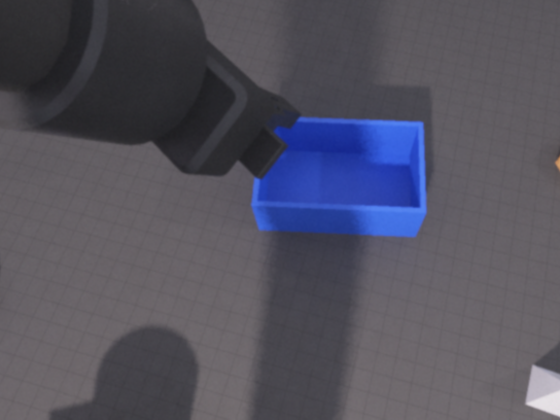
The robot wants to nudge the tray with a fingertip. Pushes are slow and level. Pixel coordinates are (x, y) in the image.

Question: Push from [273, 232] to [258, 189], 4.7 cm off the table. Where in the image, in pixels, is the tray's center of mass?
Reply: [339, 180]

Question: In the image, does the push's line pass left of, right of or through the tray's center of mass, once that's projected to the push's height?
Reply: Left of it

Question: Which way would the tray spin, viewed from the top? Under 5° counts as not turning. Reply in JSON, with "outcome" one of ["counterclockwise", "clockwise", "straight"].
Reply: {"outcome": "clockwise"}
